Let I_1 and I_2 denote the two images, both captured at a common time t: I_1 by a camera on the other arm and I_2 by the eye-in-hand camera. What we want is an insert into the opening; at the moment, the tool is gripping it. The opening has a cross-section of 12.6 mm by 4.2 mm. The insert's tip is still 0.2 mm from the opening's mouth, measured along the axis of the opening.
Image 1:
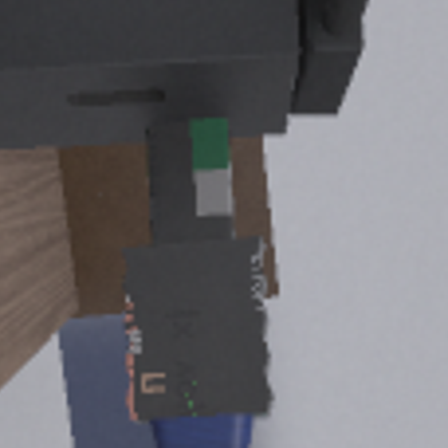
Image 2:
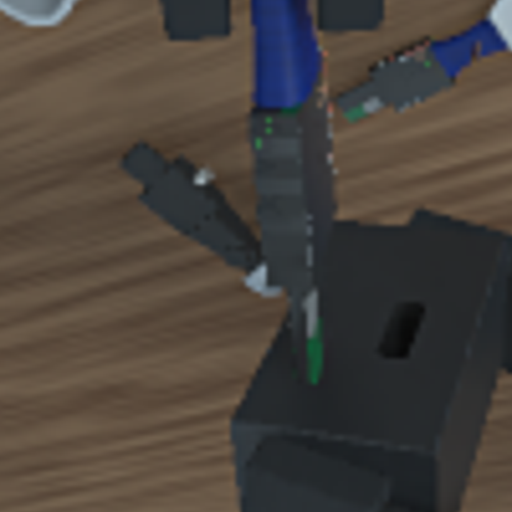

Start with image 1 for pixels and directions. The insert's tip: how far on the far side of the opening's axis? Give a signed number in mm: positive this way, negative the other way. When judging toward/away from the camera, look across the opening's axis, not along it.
9.0
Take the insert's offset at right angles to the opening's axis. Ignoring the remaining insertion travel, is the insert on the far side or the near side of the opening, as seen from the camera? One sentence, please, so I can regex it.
It is on the far side.
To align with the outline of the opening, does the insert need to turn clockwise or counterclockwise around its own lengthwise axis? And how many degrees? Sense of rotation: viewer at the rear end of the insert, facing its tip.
7 degrees clockwise
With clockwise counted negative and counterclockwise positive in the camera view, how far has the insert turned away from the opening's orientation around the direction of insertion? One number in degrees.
+7°
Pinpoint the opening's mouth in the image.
(116, 98)
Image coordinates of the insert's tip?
(187, 124)
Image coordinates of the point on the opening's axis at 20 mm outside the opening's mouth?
(118, 249)
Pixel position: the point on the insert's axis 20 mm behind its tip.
(194, 267)
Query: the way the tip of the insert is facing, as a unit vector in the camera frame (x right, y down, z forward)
[-0.03, -0.98, 0.22]
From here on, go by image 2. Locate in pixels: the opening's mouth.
(401, 329)
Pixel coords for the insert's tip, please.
(313, 358)
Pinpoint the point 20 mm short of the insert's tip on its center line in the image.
(301, 227)
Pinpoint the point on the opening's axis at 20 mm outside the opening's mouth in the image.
(397, 198)
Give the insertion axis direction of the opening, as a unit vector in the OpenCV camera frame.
[0.08, 0.85, 0.51]
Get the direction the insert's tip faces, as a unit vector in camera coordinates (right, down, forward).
[0.10, 0.85, 0.52]
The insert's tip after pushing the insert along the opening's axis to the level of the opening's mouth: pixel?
(313, 360)
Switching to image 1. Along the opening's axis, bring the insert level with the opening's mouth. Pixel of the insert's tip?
(187, 122)
